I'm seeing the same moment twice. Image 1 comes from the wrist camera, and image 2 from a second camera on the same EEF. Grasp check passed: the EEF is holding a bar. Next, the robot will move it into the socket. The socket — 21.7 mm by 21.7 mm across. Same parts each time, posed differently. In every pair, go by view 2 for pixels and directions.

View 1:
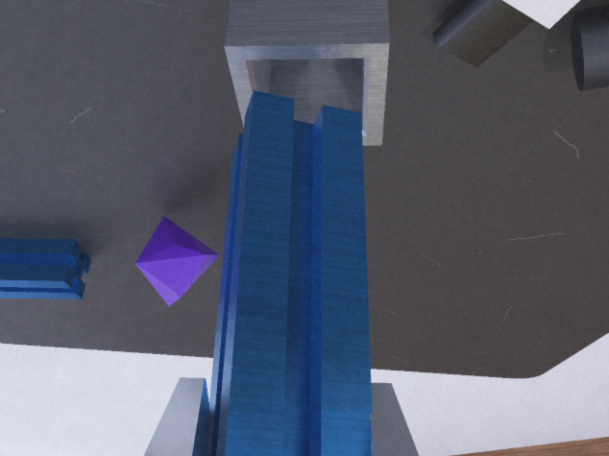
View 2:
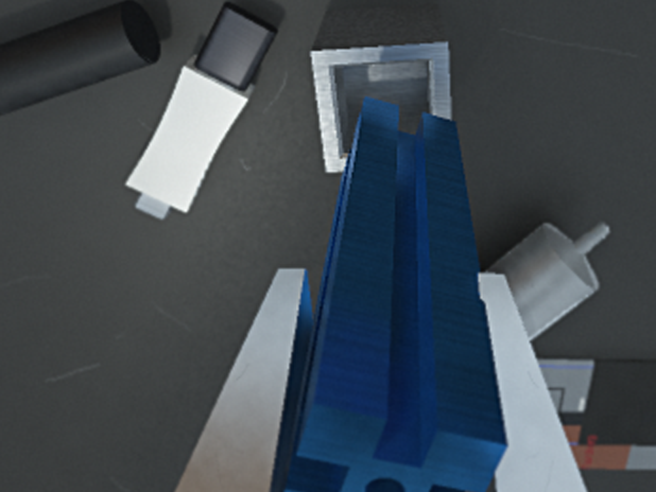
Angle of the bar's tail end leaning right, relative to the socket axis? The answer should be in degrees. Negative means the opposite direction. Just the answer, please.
-1.5
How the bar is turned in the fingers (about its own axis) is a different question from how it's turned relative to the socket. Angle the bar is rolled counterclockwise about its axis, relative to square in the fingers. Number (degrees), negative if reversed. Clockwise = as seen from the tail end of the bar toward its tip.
-14.8
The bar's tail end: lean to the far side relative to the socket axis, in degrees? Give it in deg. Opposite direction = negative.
0.1
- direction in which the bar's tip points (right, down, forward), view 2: [0.00, -0.40, 0.92]
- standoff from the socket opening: 12.2 mm

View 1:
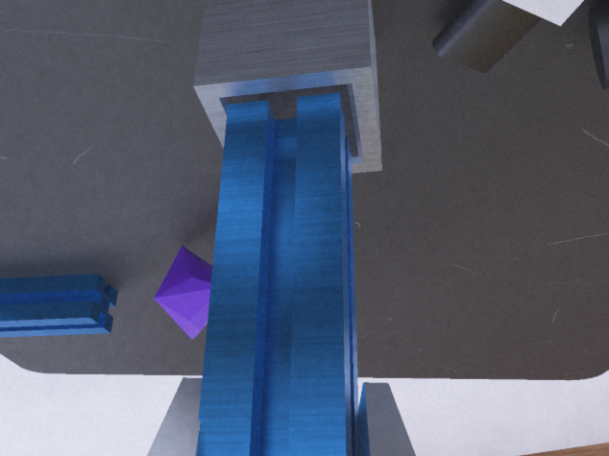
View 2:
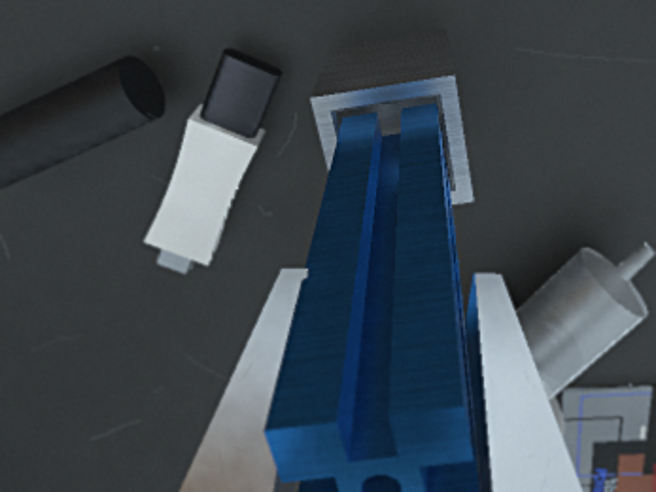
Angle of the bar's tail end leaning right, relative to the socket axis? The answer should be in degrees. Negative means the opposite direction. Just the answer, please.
-0.2
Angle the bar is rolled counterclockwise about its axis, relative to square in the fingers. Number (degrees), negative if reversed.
11.5
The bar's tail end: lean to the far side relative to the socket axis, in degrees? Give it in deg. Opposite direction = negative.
-0.4
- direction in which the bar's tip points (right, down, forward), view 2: [0.01, -0.38, 0.92]
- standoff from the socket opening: 0.2 mm

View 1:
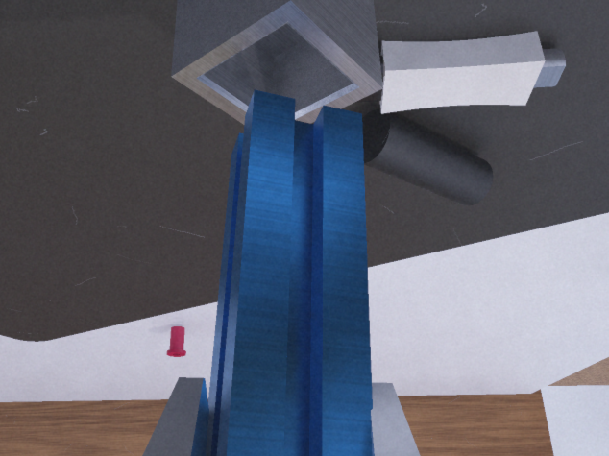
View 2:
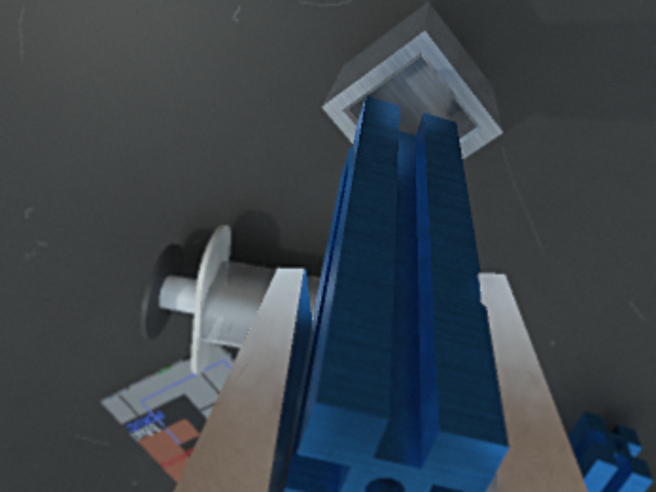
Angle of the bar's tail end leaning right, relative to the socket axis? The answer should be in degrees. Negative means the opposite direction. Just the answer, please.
3.2
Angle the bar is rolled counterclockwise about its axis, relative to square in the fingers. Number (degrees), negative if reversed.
-15.8
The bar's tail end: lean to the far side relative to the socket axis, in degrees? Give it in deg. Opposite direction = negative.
2.8
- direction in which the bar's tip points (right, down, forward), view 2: [0.00, -0.40, 0.92]
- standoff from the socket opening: 14.1 mm

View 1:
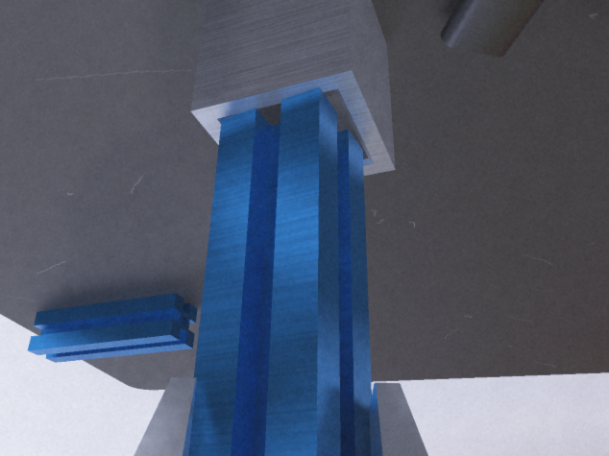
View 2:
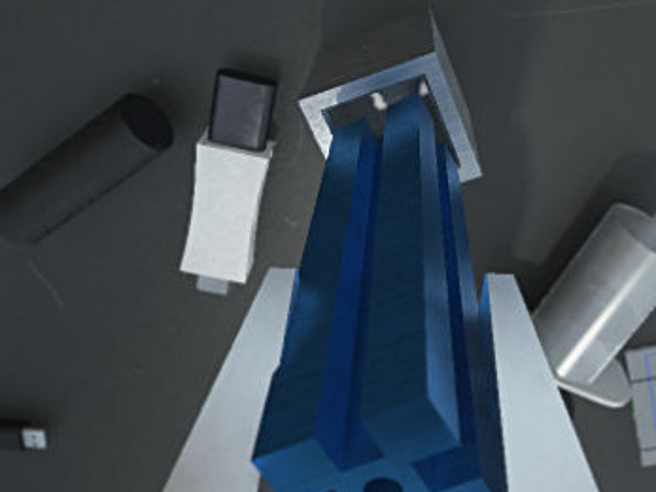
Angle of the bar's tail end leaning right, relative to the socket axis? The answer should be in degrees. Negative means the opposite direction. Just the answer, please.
0.0
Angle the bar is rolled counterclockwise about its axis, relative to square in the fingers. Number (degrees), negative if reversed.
28.1
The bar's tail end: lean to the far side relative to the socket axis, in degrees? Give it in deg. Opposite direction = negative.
0.0
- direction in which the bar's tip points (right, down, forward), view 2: [0.00, -0.40, 0.92]
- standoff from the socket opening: 0.2 mm

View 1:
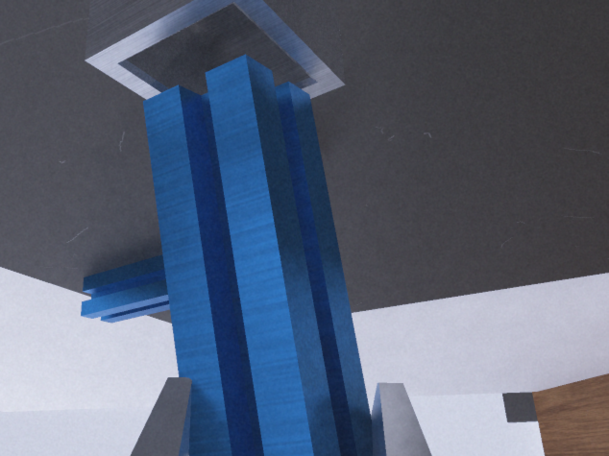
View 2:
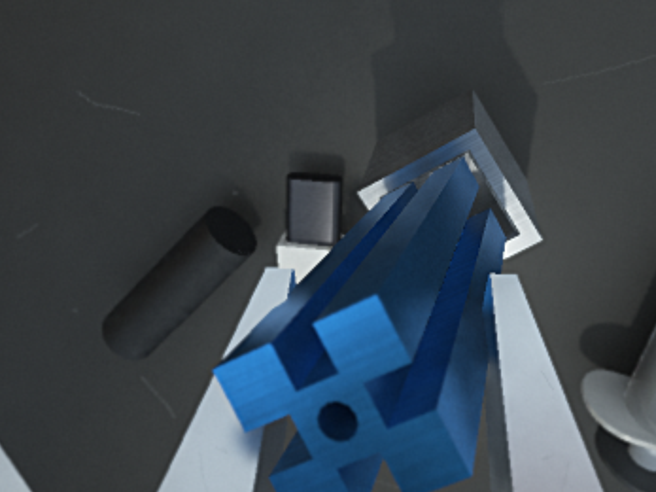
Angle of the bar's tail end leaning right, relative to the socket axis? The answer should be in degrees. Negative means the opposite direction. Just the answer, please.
-6.9
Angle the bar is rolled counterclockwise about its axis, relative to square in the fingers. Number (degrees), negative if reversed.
29.9
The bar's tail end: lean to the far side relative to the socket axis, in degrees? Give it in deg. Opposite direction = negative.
-10.0
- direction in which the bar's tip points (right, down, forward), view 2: [0.19, -0.10, 0.98]
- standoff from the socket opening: 3.8 mm

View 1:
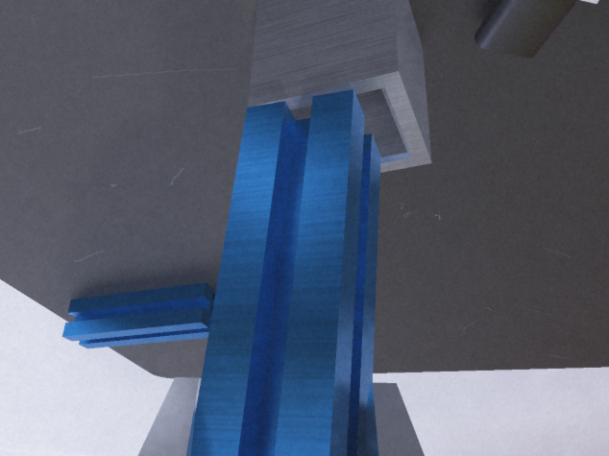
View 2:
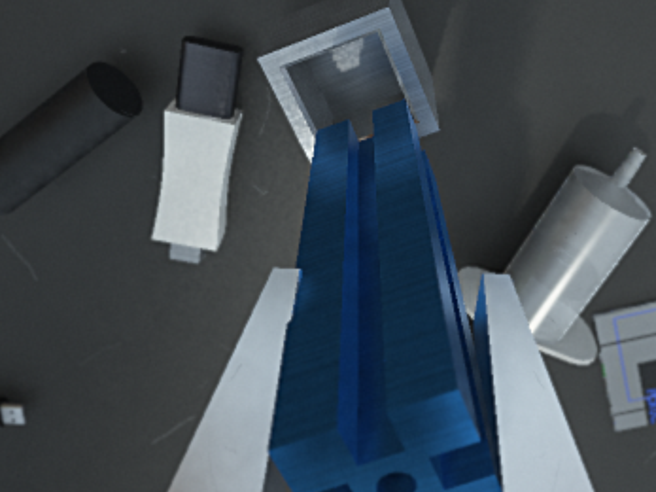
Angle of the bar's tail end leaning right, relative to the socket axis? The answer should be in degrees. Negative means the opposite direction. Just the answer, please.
3.0
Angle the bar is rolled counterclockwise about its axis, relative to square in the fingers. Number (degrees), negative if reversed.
21.1
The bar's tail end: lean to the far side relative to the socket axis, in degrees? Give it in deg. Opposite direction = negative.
-1.5
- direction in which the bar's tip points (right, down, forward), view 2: [-0.07, -0.37, 0.92]
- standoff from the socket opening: 7.5 mm
